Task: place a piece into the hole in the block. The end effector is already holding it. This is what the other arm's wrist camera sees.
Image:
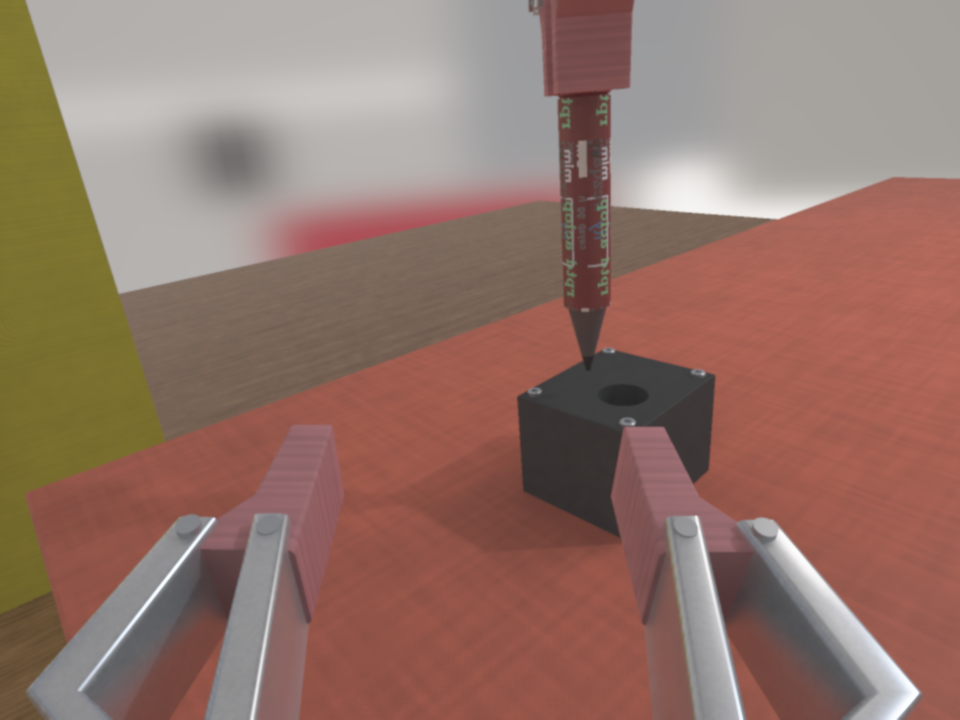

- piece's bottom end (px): (588, 370)
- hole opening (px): (623, 394)
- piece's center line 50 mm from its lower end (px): (586, 252)
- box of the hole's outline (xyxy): [597, 384, 648, 406]
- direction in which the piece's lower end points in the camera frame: [0.08, 0.92, 0.38]
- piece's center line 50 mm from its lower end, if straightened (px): (586, 252)
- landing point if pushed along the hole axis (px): (588, 394)
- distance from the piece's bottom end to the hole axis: 14 mm
